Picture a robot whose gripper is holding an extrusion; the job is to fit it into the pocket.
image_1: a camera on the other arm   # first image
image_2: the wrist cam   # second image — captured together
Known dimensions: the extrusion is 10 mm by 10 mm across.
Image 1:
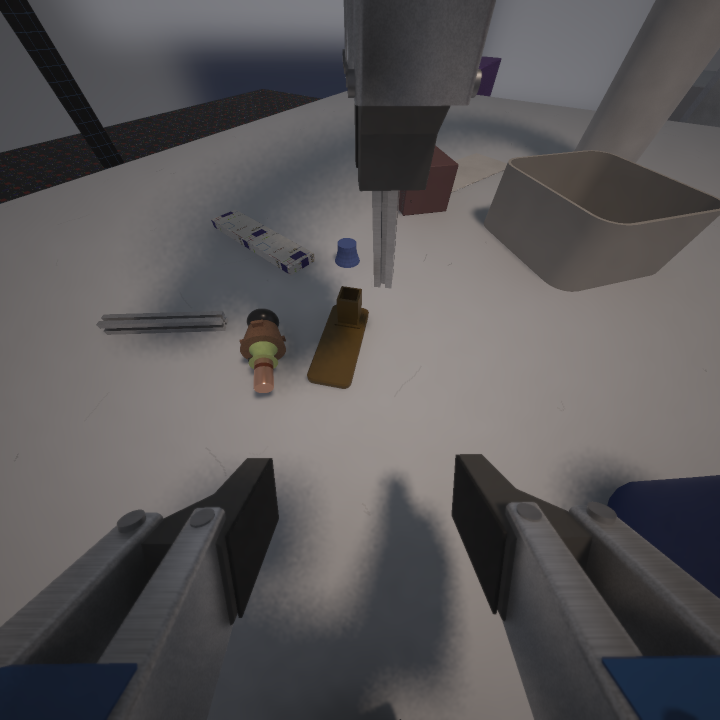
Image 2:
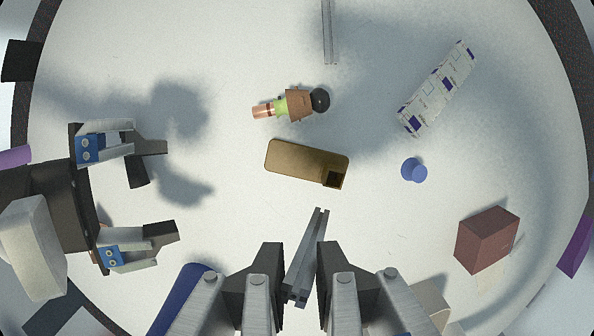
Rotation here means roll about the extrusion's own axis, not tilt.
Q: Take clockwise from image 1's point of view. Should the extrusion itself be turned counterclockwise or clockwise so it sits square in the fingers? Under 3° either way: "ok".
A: Counterclockwise
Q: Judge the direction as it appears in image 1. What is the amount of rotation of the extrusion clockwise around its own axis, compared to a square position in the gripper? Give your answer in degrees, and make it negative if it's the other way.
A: 14
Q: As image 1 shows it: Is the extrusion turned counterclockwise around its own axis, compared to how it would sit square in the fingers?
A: No
